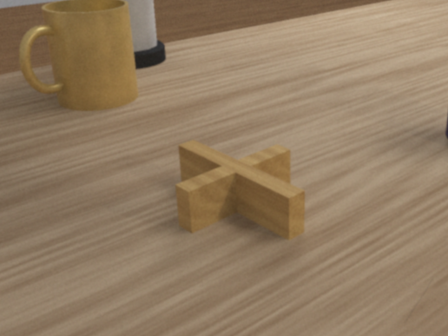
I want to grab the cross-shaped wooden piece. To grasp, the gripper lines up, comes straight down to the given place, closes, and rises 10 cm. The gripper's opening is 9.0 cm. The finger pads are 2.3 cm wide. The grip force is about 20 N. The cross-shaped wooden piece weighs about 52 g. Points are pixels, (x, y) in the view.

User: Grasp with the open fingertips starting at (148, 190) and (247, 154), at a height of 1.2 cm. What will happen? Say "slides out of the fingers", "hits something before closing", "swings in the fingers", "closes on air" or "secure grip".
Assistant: secure grip
